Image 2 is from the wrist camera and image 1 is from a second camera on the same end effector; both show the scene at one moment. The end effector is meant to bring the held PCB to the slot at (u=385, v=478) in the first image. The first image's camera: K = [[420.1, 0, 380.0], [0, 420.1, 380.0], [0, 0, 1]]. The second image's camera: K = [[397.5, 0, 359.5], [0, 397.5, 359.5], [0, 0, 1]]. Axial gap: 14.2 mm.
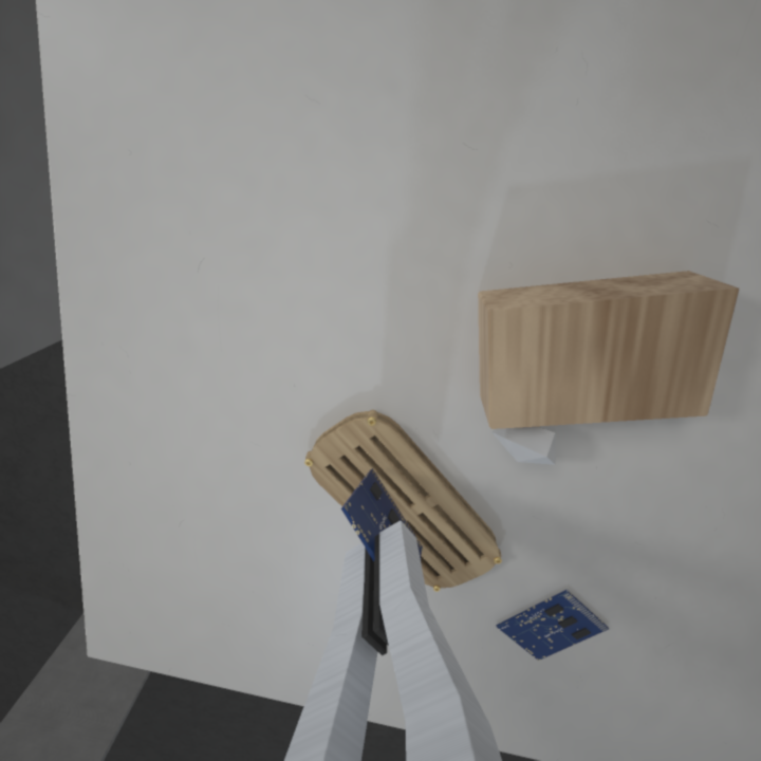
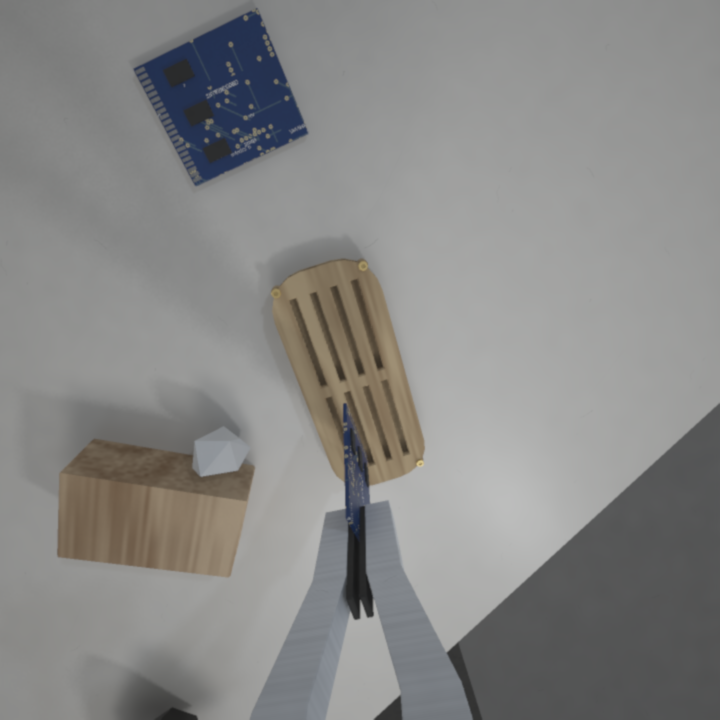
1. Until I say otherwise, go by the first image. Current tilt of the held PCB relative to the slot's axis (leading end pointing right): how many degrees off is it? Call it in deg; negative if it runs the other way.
8
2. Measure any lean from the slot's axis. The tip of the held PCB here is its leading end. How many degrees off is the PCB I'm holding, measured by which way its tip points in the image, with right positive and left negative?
8°
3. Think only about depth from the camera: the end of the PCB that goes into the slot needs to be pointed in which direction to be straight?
Toward the camera
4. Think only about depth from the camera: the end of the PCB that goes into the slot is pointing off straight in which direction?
Away from the camera
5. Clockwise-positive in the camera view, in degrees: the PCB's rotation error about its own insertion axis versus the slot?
2°
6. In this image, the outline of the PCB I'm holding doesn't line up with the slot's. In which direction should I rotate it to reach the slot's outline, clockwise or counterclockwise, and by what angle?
Counterclockwise, 2°.
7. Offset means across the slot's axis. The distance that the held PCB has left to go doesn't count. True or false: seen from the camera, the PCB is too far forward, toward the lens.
False
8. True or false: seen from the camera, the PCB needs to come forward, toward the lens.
True
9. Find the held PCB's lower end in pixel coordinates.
(396, 507)
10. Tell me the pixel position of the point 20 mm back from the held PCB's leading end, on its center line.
(389, 524)
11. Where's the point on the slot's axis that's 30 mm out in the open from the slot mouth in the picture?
(381, 522)
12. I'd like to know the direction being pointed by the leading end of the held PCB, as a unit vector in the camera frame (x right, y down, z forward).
[0.18, -0.06, 0.98]
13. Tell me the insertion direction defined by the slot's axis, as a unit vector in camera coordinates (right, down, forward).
[0.07, -0.44, 0.90]
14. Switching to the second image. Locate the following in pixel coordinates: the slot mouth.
(359, 430)
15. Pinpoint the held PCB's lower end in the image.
(355, 431)
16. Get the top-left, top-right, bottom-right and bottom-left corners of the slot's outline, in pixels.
(343, 393), (350, 391), (374, 464), (369, 465)
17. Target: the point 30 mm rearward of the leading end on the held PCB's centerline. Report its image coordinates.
(358, 490)
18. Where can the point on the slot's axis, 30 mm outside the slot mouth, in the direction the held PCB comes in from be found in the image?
(365, 464)
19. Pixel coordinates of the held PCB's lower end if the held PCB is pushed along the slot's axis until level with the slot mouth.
(353, 417)
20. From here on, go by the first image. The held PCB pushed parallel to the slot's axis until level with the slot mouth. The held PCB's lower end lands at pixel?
(397, 487)
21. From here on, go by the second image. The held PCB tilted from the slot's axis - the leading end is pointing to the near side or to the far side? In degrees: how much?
near side, 23°
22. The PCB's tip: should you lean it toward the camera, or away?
away
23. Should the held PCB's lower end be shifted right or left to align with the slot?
right
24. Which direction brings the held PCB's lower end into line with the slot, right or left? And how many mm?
right, 2 mm
